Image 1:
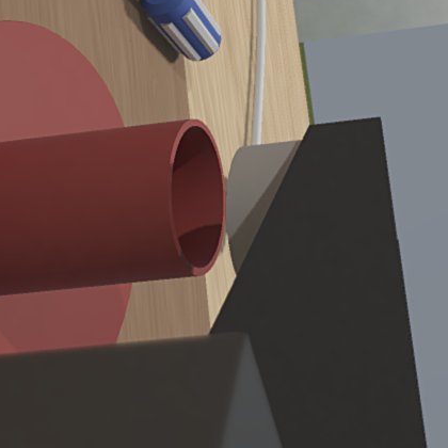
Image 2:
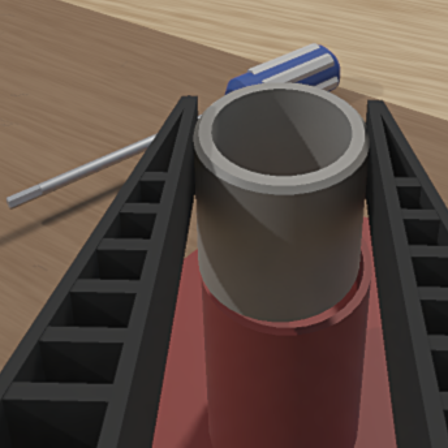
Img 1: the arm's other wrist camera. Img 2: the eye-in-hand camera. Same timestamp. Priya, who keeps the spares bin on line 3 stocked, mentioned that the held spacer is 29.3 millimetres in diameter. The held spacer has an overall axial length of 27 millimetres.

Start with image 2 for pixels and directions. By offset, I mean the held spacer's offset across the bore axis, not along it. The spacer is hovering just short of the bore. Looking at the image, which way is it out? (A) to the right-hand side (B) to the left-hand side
B
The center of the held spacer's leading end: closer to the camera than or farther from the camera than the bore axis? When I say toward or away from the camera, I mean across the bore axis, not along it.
Closer
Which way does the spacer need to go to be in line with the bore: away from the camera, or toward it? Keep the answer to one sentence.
It needs to go away from the camera.
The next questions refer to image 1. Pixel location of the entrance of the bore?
[200, 194]
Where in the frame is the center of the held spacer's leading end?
[248, 216]
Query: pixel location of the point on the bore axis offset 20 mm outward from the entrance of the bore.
[285, 185]
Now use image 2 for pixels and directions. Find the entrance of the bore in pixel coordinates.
[286, 259]
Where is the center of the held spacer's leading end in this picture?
[279, 252]
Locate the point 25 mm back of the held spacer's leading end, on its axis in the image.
[281, 140]
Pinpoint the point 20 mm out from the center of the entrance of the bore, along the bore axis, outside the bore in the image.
[287, 182]
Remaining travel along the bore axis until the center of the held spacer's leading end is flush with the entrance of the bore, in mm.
14 mm
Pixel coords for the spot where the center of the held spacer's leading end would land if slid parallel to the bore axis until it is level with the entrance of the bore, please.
[278, 306]
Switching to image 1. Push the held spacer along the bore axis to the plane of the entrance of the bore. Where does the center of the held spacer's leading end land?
[184, 223]
